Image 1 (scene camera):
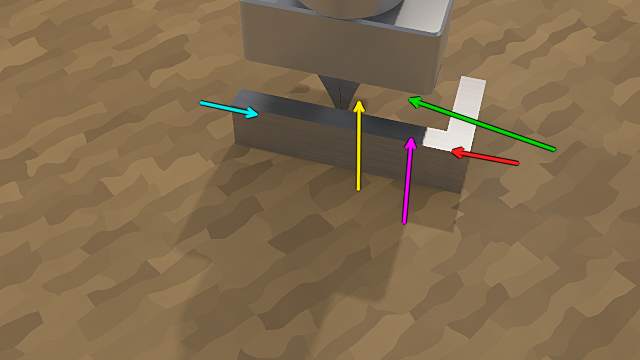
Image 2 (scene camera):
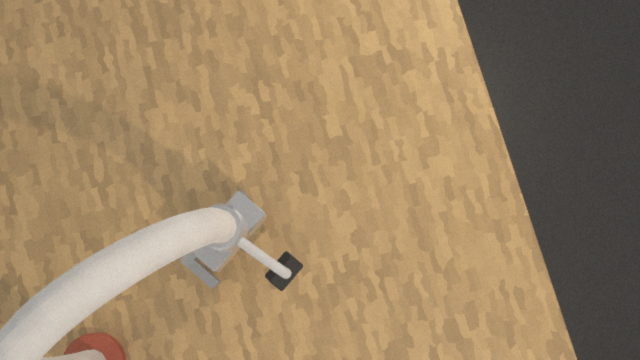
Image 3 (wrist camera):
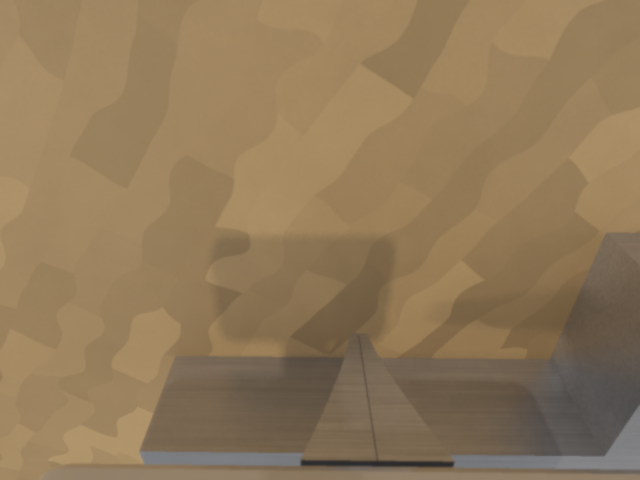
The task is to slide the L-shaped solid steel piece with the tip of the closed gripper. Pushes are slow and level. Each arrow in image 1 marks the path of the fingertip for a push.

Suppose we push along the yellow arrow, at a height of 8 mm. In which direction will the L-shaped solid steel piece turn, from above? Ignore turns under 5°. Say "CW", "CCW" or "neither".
CW
